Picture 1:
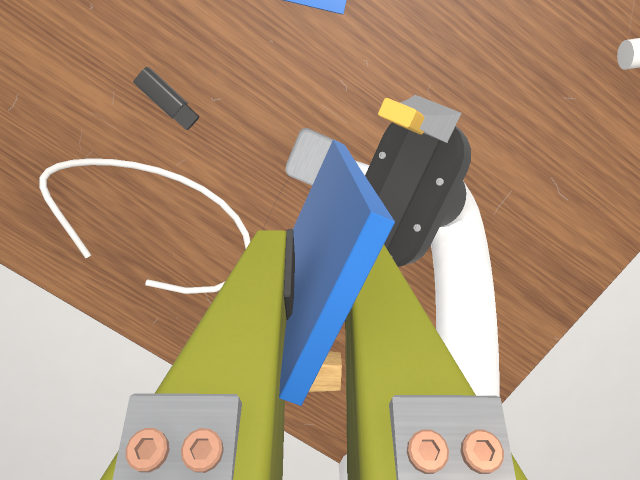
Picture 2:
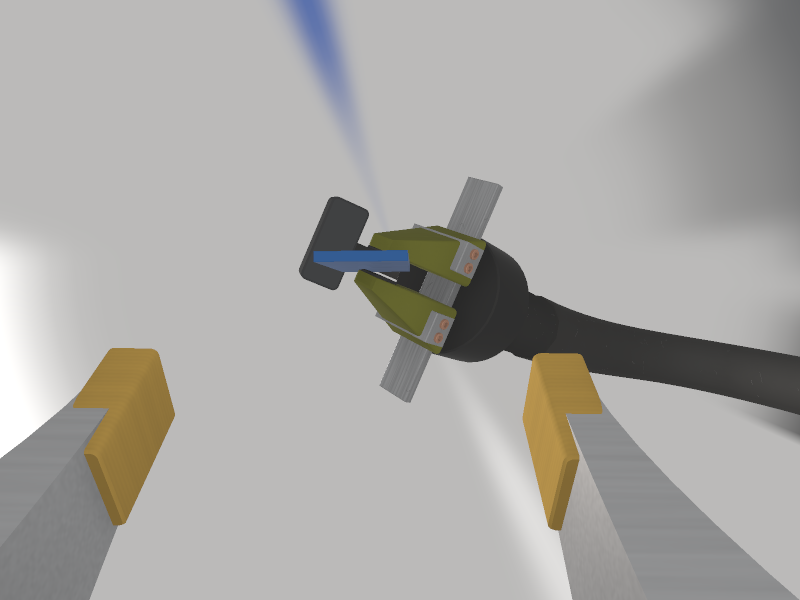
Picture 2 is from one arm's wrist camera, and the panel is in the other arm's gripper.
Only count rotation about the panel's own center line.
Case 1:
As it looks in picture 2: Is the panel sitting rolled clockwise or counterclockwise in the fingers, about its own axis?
counterclockwise

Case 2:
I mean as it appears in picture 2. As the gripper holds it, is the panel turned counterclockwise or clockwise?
counterclockwise
